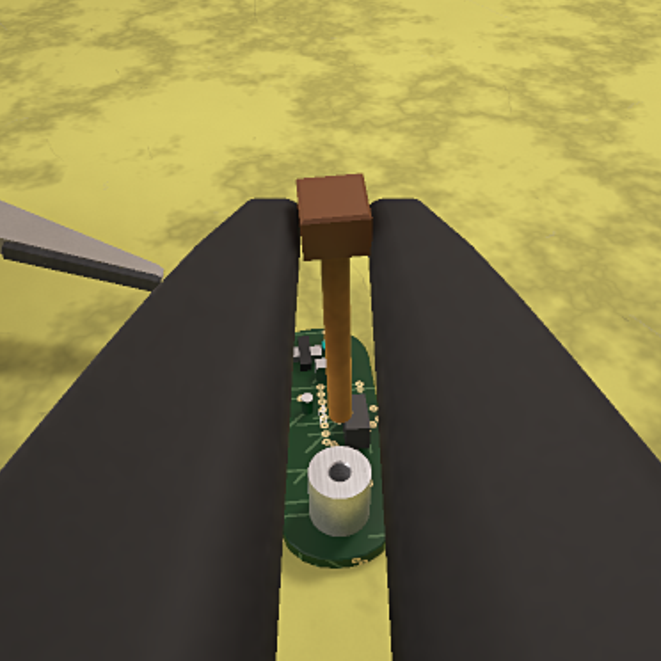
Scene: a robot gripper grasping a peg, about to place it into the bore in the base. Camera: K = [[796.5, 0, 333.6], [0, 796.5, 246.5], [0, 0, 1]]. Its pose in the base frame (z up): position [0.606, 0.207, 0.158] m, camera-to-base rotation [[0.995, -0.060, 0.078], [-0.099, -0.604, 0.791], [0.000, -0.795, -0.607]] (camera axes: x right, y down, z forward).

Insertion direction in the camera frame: [0.00, 0.79, 0.61]

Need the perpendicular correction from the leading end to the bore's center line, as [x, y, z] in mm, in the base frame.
[0.5, 4.7, 0.0]
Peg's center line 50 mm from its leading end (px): [333, 218]

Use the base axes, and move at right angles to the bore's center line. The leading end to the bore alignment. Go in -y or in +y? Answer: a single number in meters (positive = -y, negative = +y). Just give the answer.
-0.0047

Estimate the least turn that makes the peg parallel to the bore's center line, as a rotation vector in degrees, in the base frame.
[-7, 2, 0]

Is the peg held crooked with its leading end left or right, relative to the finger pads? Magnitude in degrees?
Right, 1 degree

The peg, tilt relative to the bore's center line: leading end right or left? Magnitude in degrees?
Right, 1 degree
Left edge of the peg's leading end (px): [328, 413]
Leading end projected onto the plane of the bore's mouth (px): [339, 490]

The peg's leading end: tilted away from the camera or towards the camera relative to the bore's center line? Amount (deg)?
Away, 7 degrees

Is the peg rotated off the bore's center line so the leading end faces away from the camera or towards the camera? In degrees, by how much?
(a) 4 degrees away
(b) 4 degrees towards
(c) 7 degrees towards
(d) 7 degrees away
d
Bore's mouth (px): [339, 471]
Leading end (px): [340, 413]

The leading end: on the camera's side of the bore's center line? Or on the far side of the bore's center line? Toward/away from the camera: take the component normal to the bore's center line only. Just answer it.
Camera's side

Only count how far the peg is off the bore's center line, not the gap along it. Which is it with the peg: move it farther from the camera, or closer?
Move it farther from the camera, 4.7 mm.
